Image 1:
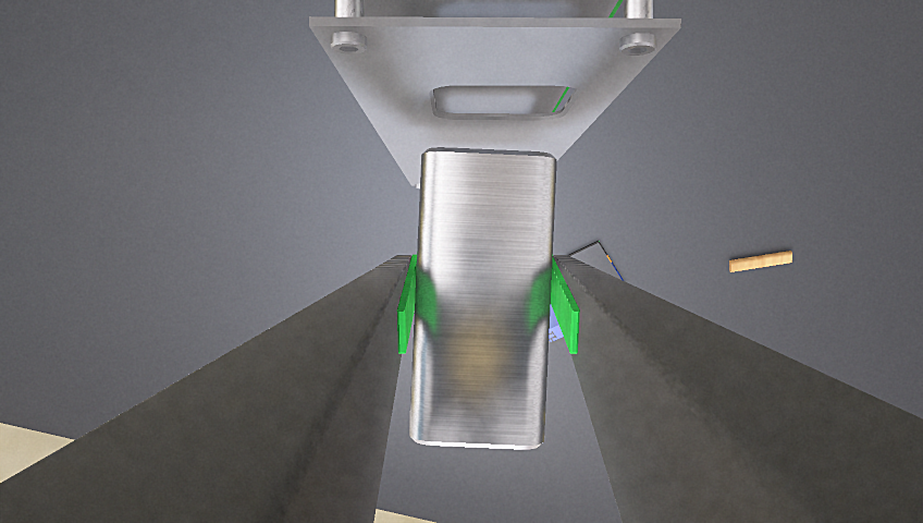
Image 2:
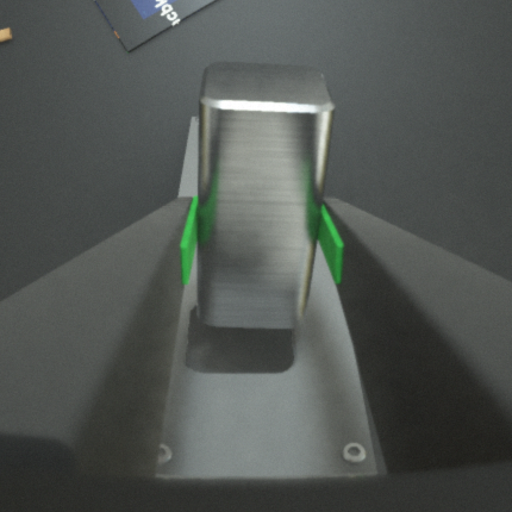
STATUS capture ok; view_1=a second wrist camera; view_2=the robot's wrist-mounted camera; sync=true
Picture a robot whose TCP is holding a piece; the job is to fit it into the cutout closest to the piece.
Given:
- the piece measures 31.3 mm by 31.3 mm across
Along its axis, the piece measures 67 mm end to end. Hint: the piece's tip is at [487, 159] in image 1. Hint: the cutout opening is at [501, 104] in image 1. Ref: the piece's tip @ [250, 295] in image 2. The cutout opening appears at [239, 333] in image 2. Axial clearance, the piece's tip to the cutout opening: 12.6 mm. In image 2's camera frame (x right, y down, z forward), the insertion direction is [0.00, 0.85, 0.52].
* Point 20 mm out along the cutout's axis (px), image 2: [240, 283]
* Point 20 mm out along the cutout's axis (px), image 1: [501, 187]
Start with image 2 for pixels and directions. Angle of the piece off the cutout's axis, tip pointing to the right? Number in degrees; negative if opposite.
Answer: -2
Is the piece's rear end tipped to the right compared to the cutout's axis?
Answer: Yes
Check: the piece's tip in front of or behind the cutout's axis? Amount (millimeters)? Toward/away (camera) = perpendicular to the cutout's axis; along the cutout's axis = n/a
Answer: 3.6 mm behind
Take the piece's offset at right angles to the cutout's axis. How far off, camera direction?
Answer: 3.6 mm too far from the camera.
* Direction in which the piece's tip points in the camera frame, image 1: [0.04, -1.00, 0.00]
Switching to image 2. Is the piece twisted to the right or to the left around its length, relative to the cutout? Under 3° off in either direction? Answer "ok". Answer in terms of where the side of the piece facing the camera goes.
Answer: ok
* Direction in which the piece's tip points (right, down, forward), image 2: [-0.04, 0.85, 0.52]
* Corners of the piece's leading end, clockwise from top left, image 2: [204, 264], [295, 267], [302, 329], [200, 326]
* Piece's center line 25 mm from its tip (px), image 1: [483, 260]
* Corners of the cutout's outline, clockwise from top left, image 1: [431, 86], [581, 87], [558, 119], [437, 119]
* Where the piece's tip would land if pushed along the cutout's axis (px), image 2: [250, 325]
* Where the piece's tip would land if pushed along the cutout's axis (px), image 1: [487, 108]
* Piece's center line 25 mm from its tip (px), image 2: [255, 225]
